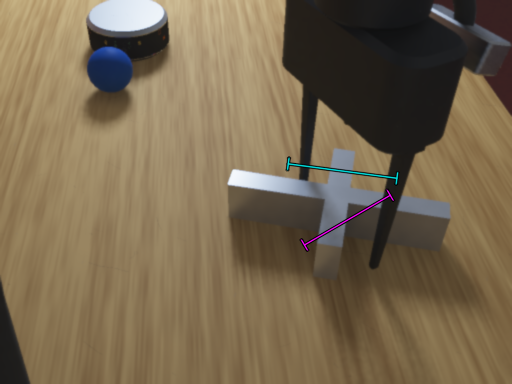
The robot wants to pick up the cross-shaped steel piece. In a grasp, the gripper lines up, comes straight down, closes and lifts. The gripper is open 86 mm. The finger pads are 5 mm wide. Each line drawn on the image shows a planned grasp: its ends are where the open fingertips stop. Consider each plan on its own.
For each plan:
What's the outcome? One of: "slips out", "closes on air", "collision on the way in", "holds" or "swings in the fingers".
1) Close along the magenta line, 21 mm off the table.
slips out
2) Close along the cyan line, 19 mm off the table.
swings in the fingers
